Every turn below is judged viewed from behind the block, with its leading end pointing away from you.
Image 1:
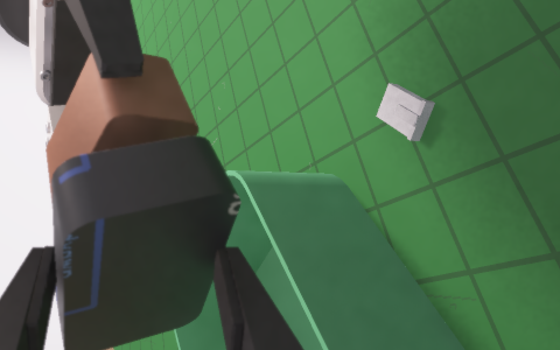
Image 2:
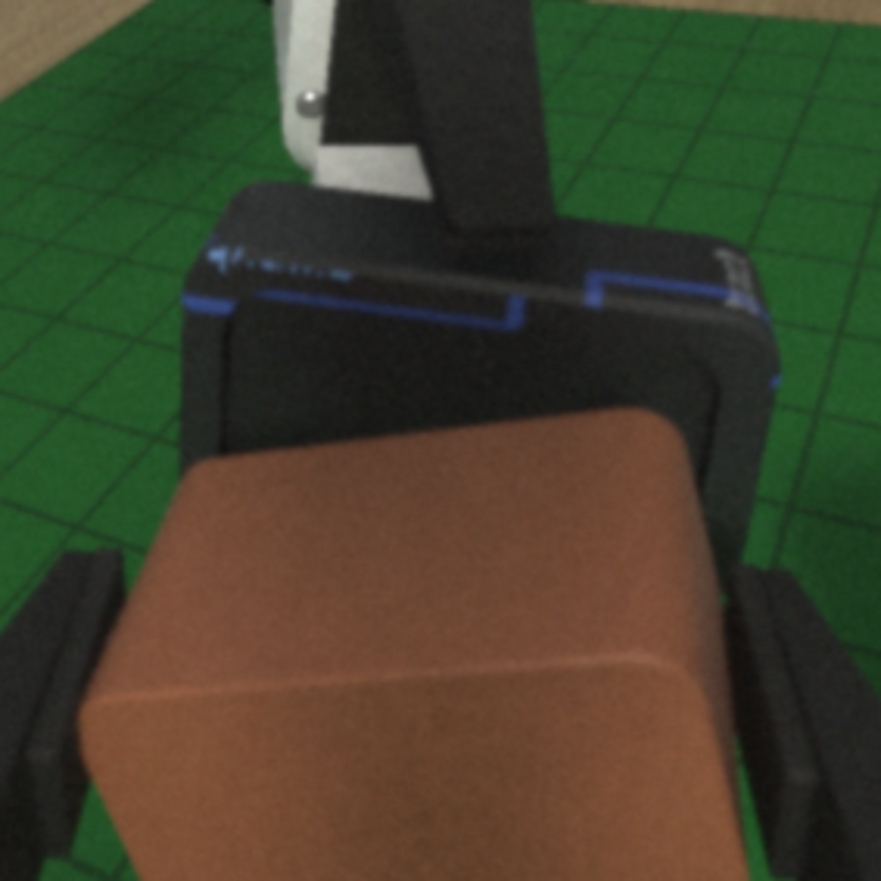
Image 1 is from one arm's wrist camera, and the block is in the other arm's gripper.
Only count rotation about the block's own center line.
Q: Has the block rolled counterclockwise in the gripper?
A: yes

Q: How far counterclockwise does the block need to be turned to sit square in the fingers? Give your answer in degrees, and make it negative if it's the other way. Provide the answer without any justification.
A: -16
